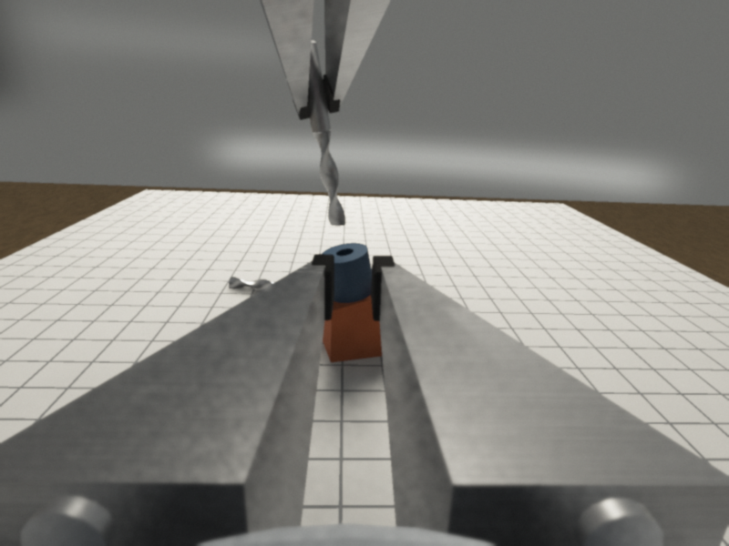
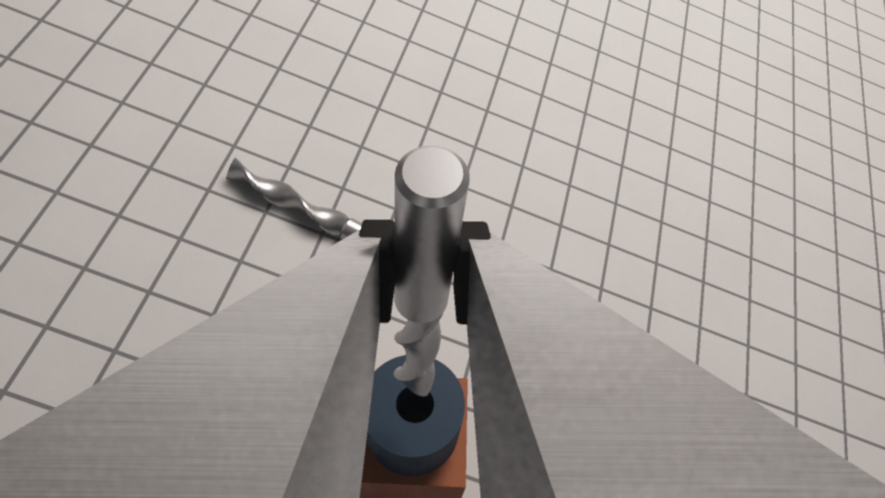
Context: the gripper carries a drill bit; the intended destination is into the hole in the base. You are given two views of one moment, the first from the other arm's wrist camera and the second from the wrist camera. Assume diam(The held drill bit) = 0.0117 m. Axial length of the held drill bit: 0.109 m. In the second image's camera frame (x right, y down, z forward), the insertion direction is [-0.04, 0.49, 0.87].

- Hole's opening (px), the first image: [344, 252]
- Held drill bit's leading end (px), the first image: [338, 224]
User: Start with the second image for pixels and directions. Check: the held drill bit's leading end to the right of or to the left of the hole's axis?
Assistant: Left
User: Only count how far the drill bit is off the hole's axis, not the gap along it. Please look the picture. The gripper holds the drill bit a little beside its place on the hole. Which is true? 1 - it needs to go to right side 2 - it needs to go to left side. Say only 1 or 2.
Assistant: 1
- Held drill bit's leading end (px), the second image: [413, 381]
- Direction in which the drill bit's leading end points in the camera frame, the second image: [-0.06, 0.47, 0.88]
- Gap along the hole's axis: 20.2 mm
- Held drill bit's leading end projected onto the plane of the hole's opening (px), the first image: [343, 252]
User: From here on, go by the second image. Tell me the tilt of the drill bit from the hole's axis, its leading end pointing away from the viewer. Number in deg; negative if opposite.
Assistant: 1
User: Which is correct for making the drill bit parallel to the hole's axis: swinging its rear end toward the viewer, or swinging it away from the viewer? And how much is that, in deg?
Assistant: 1° away
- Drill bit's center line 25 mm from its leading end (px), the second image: [416, 353]
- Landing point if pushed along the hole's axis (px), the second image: [413, 401]
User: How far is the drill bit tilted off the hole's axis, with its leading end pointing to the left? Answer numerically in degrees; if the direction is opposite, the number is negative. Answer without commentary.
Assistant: 1
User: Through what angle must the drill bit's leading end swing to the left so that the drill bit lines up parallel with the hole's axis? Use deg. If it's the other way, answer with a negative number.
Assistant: -1
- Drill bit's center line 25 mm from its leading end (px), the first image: [331, 188]
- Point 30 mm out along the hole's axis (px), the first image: [336, 210]
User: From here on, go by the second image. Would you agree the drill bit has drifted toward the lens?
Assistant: No
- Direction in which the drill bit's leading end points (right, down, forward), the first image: [0.14, 0.89, 0.44]
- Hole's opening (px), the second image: [415, 403]
